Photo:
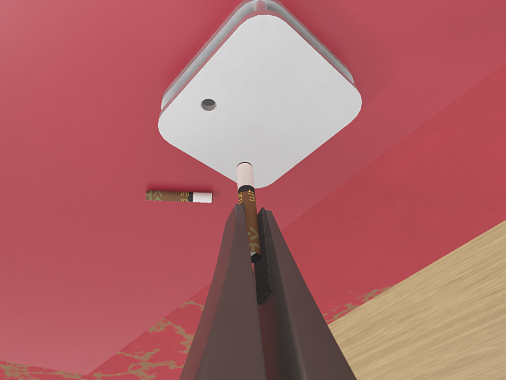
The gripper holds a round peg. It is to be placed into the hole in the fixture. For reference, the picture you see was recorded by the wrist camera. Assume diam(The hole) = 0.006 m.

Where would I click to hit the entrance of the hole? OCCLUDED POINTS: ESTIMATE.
[208, 105]
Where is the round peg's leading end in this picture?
[244, 167]
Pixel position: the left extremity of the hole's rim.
[201, 105]
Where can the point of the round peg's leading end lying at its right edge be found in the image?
[252, 167]
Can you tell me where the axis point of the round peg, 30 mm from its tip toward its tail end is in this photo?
[249, 237]
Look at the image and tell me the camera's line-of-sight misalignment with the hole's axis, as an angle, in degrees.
35°
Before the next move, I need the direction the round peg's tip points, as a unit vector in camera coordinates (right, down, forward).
[-0.07, -0.72, 0.69]
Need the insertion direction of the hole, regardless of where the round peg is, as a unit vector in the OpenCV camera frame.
[-0.06, -0.72, 0.69]
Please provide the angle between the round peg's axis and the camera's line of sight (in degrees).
43°
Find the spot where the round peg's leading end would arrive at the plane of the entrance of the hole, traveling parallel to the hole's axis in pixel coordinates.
[240, 102]
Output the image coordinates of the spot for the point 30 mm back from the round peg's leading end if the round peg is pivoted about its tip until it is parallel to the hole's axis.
[249, 237]
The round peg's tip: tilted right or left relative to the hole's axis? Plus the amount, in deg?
0°
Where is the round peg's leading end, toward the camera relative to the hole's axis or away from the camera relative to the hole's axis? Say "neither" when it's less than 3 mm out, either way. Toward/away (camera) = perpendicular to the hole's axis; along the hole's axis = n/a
neither
